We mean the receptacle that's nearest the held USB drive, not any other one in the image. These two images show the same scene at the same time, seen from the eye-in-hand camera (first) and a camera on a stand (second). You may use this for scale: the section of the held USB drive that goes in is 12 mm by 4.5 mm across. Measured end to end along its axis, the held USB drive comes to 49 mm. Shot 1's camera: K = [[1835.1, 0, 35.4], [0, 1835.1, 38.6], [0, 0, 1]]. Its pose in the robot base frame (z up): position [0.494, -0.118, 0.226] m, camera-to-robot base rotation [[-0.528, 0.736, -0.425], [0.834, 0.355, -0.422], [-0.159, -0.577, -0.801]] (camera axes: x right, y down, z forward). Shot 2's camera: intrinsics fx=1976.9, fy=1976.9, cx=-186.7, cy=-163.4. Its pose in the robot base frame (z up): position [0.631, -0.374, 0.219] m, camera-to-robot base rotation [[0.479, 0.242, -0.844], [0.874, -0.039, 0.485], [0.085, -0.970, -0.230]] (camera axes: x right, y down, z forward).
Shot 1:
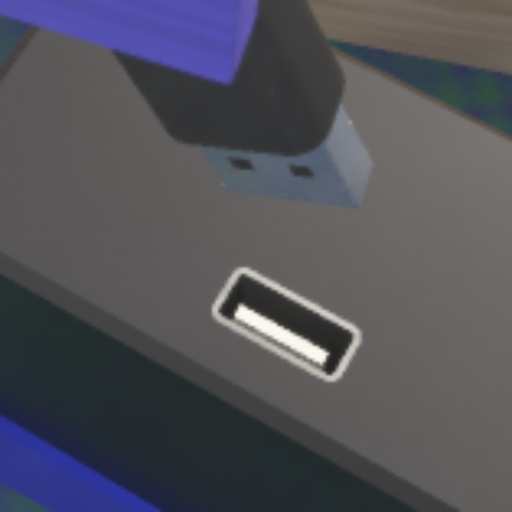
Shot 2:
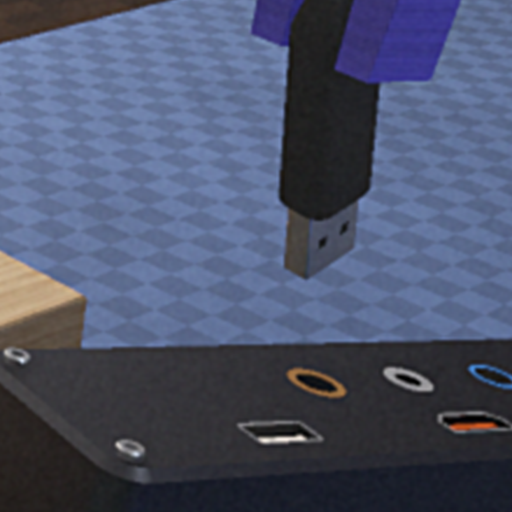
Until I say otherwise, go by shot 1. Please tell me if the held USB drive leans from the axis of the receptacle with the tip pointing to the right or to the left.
Right

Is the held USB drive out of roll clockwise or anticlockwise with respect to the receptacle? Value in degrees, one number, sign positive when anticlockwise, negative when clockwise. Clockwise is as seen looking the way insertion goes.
11

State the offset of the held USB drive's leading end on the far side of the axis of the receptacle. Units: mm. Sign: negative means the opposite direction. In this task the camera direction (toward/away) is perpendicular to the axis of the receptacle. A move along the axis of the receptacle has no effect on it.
0.8

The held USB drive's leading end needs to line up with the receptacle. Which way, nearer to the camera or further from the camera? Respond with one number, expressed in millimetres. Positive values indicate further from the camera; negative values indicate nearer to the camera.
-0.8

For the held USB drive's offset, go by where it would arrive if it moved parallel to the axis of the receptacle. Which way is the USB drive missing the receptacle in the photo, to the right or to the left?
It's missing it to the left.

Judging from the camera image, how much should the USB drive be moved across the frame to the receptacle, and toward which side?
1.8 mm toward the right
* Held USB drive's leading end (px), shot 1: (299, 177)
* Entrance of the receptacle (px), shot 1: (286, 323)
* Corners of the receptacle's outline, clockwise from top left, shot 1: (241, 272), (356, 334), (332, 377), (216, 313)
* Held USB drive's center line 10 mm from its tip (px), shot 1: (262, 116)
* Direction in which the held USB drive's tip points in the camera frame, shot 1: [0.40, 0.54, 0.74]
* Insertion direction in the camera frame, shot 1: [0.02, 0.51, 0.86]
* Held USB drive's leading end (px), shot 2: (319, 258)
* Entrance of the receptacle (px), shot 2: (280, 432)
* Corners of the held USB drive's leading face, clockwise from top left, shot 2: (282, 268), (331, 235), (355, 249), (306, 282)
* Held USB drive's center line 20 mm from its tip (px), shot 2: (327, 151)
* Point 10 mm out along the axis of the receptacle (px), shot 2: (296, 373)
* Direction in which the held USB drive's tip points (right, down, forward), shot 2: [0.04, 0.90, 0.43]
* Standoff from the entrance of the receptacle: 29.2 mm
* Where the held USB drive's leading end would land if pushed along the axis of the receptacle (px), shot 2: (270, 432)
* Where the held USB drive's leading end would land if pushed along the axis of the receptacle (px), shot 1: (269, 312)

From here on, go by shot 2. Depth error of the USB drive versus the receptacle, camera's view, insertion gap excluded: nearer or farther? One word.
nearer

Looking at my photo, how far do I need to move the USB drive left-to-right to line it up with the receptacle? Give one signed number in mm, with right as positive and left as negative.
+1.5 mm

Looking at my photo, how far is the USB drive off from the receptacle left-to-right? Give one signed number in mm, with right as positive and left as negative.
-1.5 mm
